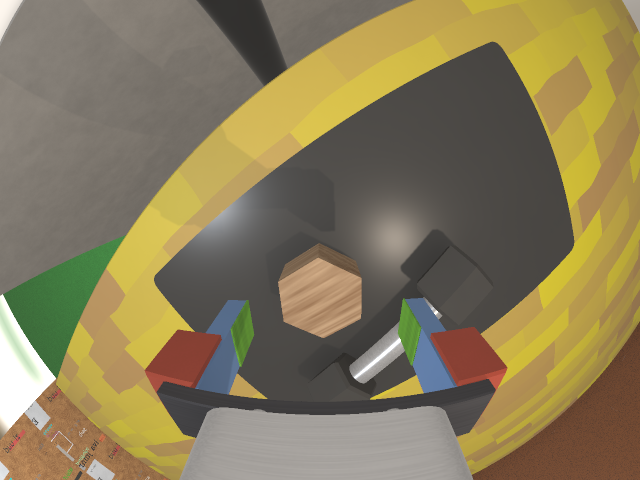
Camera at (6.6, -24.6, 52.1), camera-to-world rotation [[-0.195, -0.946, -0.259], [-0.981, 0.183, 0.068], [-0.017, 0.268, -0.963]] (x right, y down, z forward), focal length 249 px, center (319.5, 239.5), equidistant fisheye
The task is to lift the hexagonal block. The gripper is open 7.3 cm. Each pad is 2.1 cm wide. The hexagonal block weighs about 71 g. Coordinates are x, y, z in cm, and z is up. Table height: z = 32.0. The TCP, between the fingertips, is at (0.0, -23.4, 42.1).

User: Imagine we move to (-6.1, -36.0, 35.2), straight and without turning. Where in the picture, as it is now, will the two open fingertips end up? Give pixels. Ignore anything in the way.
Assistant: (441, 304) and (504, 296)

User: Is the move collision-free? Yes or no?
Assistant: No

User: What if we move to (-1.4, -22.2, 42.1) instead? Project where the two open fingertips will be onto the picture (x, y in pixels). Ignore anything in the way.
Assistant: (240, 342) and (379, 343)

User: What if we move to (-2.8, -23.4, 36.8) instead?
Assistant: (281, 310) and (383, 308)
